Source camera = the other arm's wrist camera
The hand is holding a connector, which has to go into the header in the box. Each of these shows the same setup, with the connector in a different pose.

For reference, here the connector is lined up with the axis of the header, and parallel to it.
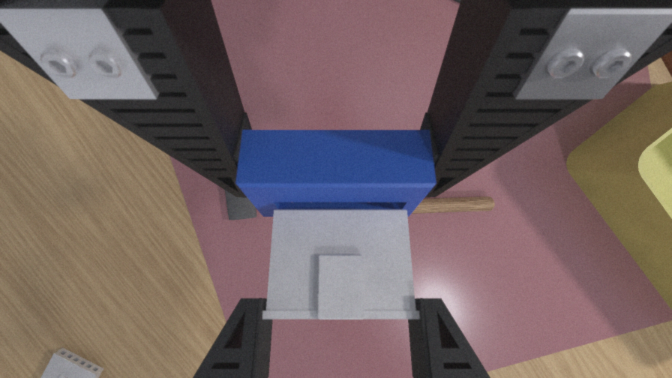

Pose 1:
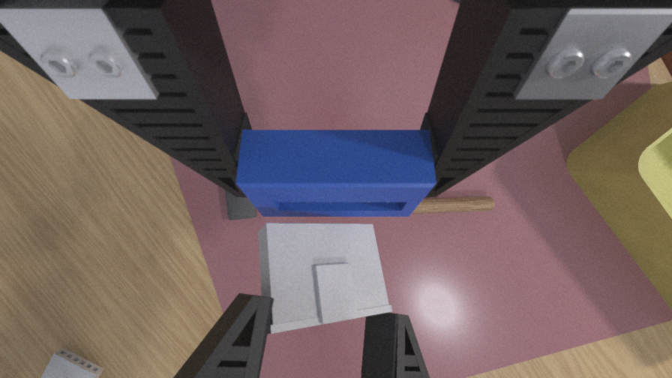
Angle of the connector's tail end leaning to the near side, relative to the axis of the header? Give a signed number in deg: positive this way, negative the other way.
1
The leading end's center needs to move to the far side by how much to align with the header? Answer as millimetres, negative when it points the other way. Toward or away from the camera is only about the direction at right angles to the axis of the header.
-10
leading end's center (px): [319, 226]
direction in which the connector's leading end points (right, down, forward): [-0.15, -0.92, 0.37]
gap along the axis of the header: 4 mm

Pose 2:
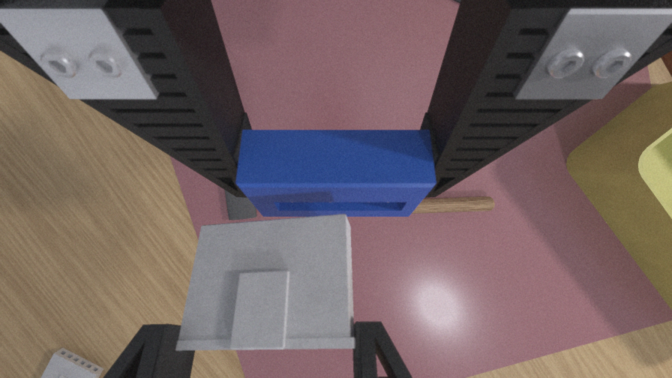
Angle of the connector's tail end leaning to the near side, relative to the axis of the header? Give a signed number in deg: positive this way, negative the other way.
6
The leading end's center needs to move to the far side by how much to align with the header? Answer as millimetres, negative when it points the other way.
8
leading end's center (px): [276, 224]
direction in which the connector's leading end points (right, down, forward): [-0.01, -0.89, 0.46]
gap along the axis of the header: 8 mm

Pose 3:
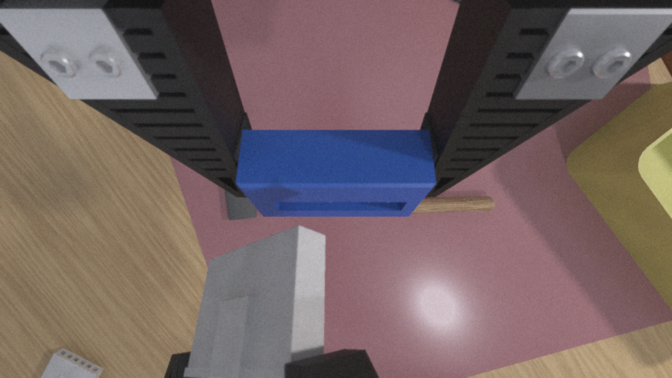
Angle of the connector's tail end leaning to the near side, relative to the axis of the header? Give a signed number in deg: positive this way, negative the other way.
8
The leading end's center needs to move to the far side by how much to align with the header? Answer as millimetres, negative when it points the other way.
6
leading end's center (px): [261, 247]
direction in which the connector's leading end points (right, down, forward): [0.00, -0.87, 0.49]
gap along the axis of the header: 14 mm

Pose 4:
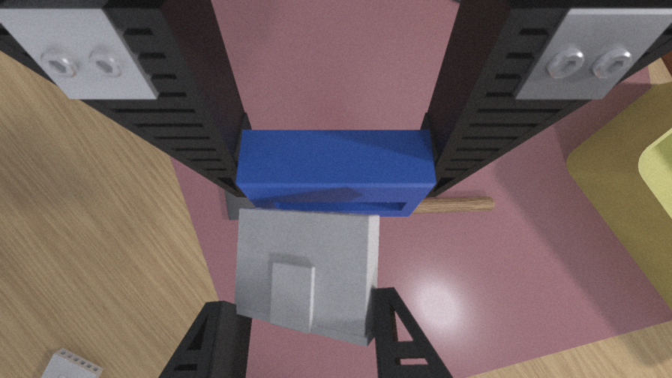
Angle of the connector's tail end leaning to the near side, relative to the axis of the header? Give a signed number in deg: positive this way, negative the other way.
-19
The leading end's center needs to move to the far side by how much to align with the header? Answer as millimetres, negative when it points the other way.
10
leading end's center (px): [305, 211]
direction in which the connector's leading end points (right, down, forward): [0.04, -1.00, 0.04]
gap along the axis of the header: 5 mm

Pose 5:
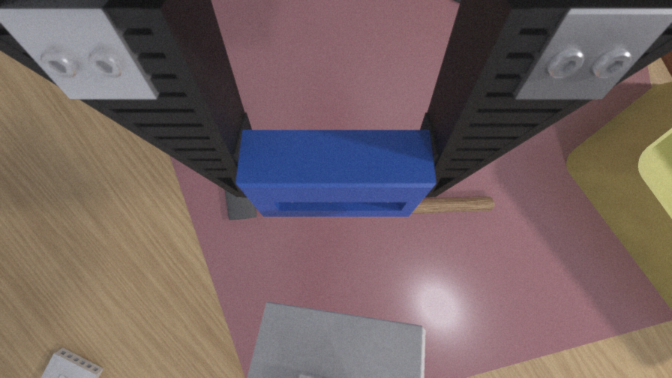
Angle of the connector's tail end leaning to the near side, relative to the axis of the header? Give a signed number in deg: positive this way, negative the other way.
5
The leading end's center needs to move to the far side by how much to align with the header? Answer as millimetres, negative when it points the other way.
8
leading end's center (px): [342, 314]
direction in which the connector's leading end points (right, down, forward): [0.17, -0.88, 0.44]
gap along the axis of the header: 31 mm

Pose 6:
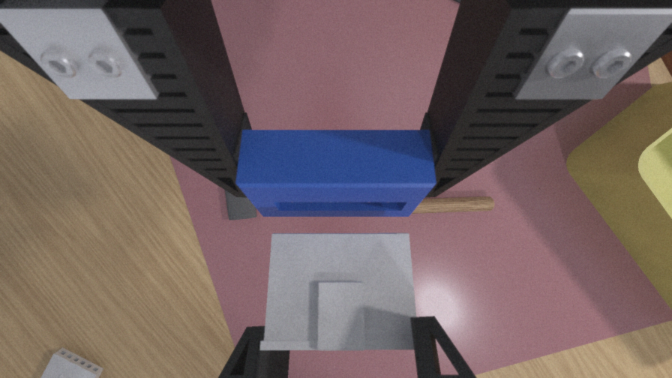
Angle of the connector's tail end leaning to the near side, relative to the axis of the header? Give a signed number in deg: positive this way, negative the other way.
0
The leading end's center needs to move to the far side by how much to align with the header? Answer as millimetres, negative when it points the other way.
0
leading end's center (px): [340, 236]
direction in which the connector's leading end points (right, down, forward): [0.00, -0.93, 0.36]
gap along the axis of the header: 9 mm
